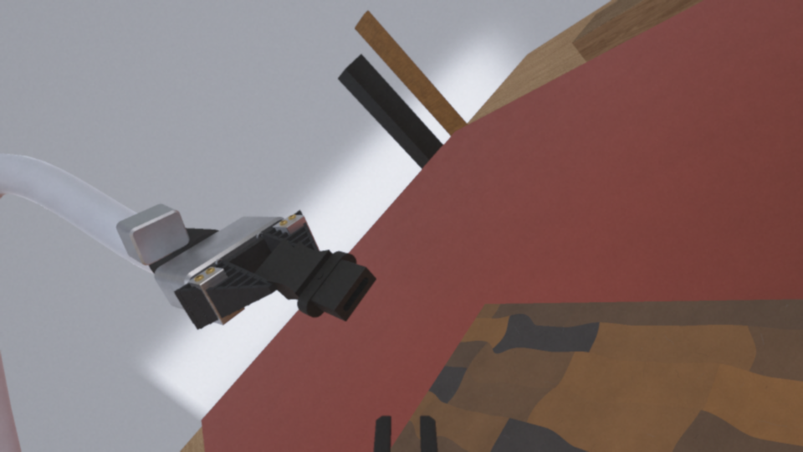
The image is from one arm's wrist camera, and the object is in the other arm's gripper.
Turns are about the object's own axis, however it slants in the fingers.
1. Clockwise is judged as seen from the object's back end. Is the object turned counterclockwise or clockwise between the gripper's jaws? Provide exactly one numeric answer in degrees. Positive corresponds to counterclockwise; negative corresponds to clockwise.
-20

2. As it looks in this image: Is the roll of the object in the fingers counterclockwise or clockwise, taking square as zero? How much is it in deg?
Counterclockwise, 20°

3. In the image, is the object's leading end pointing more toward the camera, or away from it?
Toward

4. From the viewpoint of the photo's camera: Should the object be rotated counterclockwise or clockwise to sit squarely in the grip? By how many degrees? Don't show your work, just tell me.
Clockwise, 20°
